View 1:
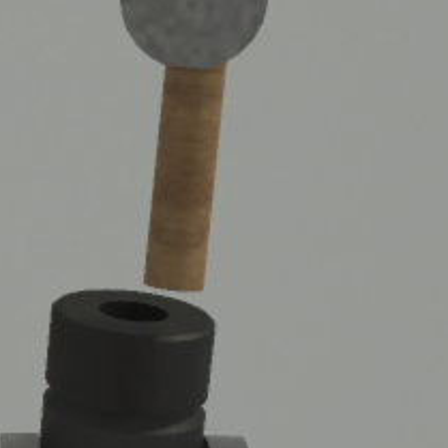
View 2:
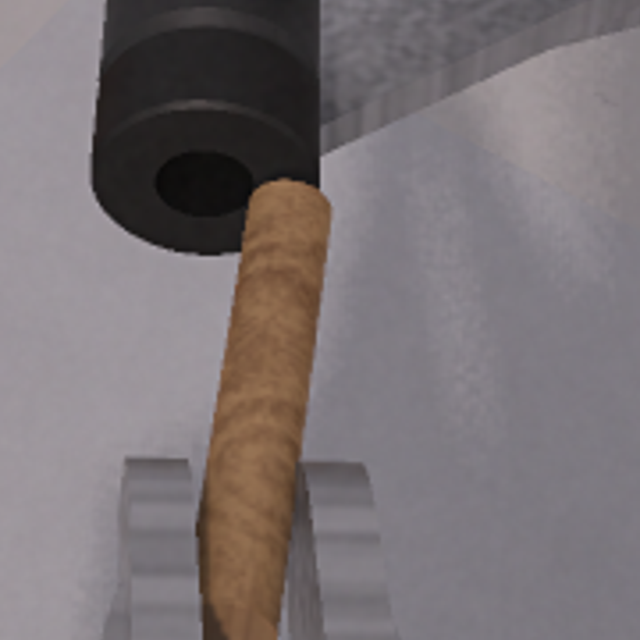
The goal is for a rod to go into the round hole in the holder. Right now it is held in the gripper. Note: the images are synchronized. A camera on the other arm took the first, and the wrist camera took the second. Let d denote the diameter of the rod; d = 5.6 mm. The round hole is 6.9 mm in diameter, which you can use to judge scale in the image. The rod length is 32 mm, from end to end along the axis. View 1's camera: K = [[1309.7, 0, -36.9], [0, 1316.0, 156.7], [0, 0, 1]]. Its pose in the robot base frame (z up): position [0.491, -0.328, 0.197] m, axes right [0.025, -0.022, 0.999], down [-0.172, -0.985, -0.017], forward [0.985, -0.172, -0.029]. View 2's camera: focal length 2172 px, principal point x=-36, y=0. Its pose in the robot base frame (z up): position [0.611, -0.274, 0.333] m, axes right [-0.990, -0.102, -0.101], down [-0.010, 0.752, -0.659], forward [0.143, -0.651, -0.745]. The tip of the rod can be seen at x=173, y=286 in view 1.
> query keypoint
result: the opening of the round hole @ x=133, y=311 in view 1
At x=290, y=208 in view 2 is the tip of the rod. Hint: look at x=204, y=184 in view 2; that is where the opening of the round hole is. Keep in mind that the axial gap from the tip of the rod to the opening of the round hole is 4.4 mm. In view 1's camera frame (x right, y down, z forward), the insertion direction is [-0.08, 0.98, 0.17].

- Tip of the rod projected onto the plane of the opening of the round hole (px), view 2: x=290, y=160
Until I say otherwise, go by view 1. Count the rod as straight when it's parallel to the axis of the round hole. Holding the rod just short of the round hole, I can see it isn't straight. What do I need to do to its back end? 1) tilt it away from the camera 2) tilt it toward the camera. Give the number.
2
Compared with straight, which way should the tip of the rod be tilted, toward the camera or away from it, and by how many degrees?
Away from the camera, 6°
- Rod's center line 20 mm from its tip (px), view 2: x=254, y=452
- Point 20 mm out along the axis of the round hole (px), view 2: x=194, y=420
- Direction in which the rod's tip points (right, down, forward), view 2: [0.22, -0.67, 0.71]
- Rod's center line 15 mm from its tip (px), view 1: x=189, y=125
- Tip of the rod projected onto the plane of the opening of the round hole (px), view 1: x=168, y=331
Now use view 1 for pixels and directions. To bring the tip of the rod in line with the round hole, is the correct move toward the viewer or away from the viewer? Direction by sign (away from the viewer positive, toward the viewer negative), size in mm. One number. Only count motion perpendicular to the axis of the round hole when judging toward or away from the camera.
6
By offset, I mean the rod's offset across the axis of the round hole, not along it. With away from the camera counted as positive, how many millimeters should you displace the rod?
6 mm
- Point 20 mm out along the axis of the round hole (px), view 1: x=154, y=108
